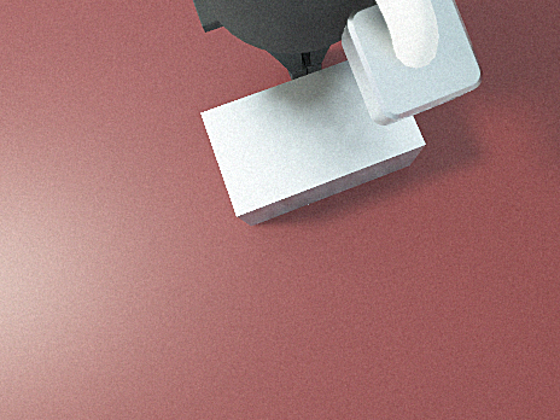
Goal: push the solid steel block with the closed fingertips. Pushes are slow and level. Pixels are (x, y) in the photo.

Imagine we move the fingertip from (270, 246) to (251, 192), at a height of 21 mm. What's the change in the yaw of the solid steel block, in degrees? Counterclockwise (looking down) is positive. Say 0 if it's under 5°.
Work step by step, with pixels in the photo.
In the photo, it goes mostly up.
The center of mass is at (313, 141).
The push's line passes left of the center of mass.
Pushing up, left of the center of mass, turns it clockwise.
Answer: -18
